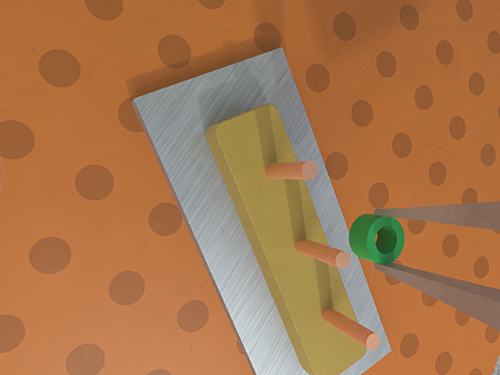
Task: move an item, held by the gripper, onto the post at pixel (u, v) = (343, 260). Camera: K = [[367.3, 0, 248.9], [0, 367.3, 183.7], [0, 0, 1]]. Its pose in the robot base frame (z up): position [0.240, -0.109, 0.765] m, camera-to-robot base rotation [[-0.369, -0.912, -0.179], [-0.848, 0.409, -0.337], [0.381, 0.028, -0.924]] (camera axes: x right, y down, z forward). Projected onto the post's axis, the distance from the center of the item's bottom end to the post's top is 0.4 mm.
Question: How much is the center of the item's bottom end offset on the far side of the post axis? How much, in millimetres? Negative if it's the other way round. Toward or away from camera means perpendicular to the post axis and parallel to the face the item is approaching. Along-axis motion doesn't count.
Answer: 8
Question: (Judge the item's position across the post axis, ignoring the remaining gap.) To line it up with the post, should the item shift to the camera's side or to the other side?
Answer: the camera's side
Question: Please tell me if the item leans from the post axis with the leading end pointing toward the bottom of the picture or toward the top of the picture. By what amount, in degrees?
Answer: 1 deg down
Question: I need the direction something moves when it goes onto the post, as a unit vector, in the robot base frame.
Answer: [0.00, 0.00, -1.00]
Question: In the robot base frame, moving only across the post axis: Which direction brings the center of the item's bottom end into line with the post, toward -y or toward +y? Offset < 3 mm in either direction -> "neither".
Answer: +y
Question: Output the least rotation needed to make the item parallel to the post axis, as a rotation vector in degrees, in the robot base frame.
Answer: [-1, -1, 0]
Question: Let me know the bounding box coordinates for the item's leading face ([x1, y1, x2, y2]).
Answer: [348, 213, 384, 258]
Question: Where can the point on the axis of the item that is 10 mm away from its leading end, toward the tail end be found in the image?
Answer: [384, 239]
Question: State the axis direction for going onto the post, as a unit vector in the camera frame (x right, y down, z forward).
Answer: [-0.38, -0.03, 0.92]
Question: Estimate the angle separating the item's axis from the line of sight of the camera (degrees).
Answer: 41
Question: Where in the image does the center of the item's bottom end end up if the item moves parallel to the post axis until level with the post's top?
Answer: [366, 236]
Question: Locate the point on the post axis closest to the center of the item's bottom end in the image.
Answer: [343, 260]
